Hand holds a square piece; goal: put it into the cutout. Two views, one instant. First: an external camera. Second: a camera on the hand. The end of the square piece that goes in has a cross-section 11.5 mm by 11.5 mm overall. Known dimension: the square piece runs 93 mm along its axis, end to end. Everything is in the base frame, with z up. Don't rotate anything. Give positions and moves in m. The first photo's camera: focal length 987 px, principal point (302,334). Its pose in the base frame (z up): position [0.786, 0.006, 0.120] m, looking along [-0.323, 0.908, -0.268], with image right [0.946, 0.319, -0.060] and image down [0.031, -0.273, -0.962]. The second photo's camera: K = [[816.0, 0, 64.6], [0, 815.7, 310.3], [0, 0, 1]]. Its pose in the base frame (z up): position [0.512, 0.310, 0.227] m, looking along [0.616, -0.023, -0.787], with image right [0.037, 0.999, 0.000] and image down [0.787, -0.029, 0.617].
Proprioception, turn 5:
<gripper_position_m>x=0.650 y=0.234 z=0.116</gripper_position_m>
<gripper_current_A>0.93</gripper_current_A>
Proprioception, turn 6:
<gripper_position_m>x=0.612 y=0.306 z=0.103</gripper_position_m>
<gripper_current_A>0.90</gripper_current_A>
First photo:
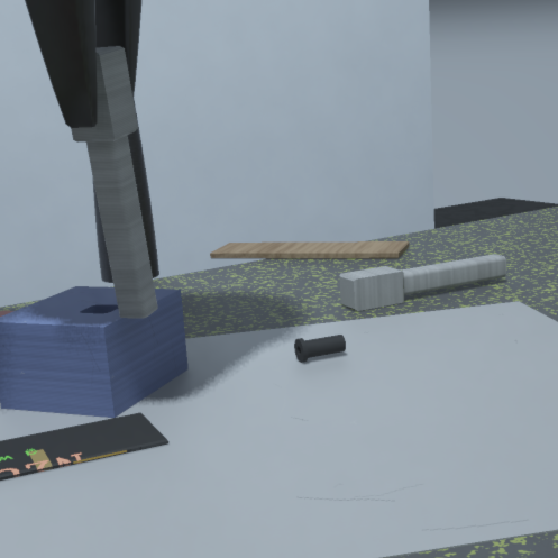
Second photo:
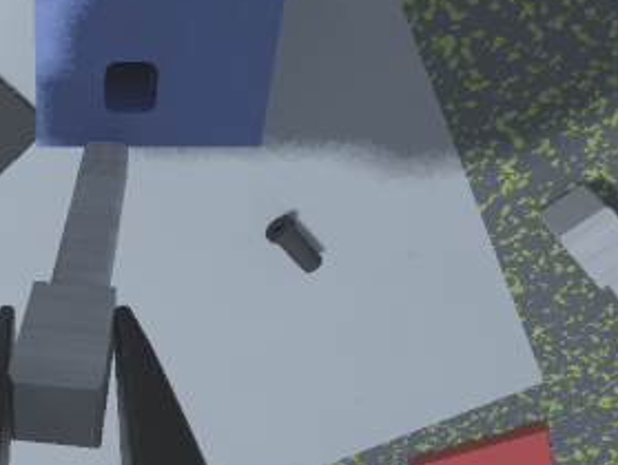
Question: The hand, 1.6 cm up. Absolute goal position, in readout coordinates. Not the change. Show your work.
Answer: Now at x=0.612 y=0.306 z=0.103
Move by x=0.000 y=0.000 z=0.016
x: 0.612 + 0.000 = 0.612
y: 0.306 + 0.000 = 0.306
z: 0.103 + 0.016 = 0.119
So: x=0.612 y=0.306 z=0.119
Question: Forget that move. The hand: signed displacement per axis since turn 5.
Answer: x=-0.038 y=0.072 z=-0.013
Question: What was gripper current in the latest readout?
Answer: 0.90 A
